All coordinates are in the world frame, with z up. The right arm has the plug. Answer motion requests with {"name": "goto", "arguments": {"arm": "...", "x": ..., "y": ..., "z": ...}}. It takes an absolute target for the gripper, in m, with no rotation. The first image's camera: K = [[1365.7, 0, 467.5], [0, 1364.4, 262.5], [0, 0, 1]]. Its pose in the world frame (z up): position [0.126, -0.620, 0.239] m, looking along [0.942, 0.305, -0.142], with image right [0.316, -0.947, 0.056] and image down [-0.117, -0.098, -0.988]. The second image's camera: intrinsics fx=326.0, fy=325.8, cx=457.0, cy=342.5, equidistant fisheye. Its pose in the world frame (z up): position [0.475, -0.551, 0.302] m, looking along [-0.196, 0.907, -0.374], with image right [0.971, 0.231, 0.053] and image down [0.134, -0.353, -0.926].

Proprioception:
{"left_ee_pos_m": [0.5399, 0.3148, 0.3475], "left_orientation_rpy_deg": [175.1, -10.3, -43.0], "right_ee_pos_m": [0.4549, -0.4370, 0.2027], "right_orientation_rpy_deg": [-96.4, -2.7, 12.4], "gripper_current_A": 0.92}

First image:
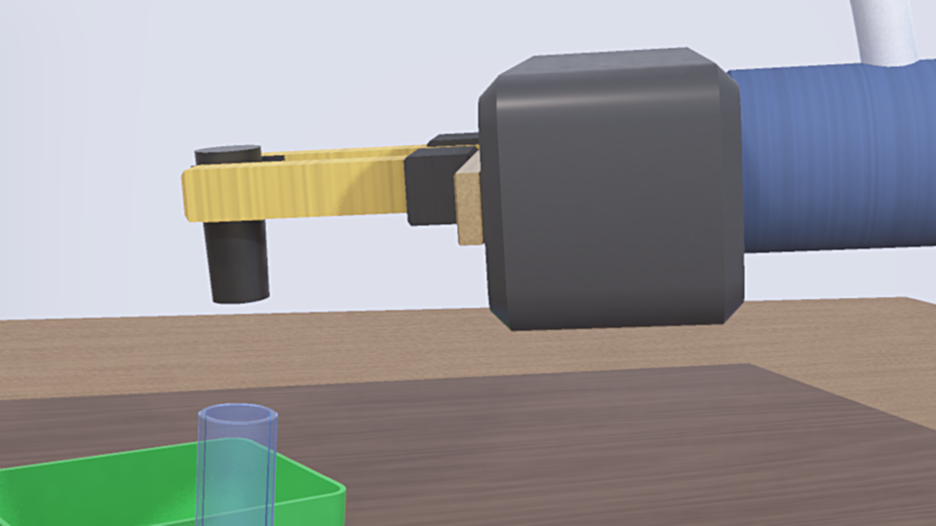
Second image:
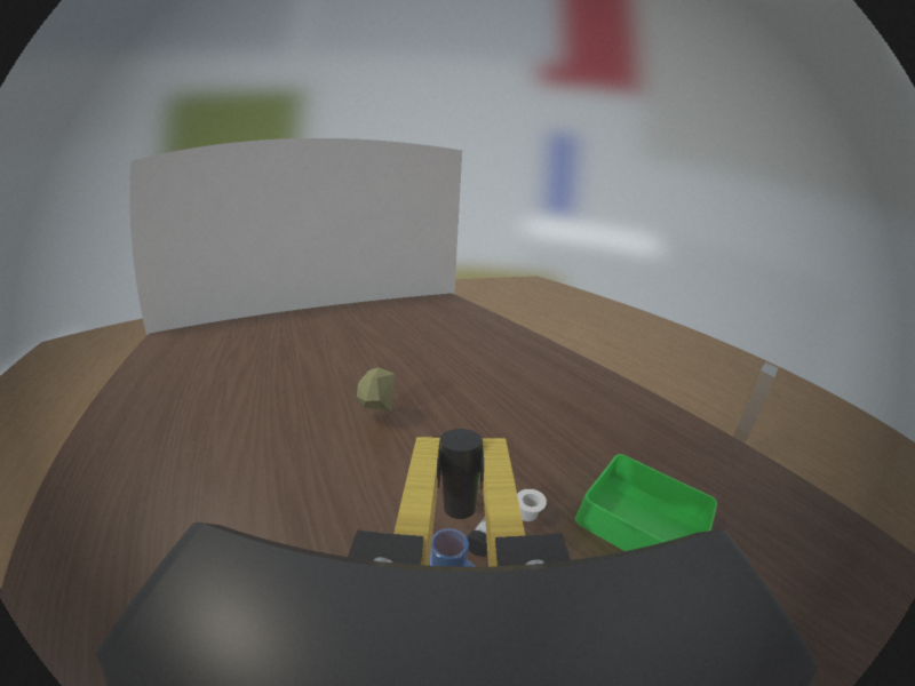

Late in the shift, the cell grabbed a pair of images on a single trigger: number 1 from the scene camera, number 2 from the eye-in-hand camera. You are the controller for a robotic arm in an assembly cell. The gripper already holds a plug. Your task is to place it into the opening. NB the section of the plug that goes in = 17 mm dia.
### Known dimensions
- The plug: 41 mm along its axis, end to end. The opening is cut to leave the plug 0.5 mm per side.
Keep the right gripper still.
{"name": "goto", "arguments": {"arm": "right", "x": 0.4549, "y": -0.4370, "z": 0.2027}}
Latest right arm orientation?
[-96.4, -2.7, 12.4]
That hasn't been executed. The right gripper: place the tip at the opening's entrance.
{"name": "goto", "arguments": {"arm": "right", "x": 0.4513, "y": -0.4391, "z": 0.1714}}
